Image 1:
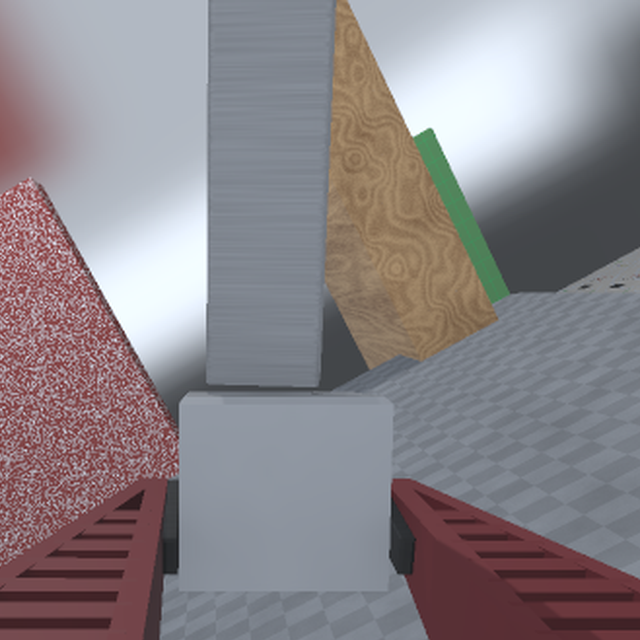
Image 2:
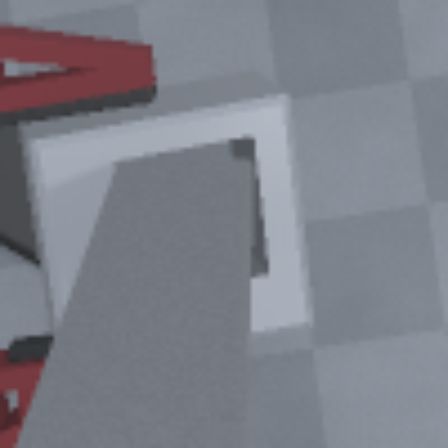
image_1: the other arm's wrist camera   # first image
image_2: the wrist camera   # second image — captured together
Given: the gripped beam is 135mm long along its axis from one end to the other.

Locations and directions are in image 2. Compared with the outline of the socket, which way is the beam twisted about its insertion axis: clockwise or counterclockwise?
It's twisted clockwise.

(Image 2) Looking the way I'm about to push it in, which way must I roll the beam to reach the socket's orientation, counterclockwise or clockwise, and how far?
Counterclockwise, 9°.

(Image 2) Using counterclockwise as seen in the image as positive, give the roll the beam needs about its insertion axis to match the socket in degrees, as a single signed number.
9

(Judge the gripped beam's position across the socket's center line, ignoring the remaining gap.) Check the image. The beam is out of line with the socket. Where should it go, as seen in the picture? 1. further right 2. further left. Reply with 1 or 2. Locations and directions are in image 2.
1

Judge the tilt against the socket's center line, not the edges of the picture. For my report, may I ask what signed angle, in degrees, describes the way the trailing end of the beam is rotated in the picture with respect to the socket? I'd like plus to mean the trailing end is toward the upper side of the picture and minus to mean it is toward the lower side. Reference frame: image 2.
-2°

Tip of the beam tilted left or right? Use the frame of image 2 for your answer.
Right

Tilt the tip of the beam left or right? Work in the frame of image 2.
Left

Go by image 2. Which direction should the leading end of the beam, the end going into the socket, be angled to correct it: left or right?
left
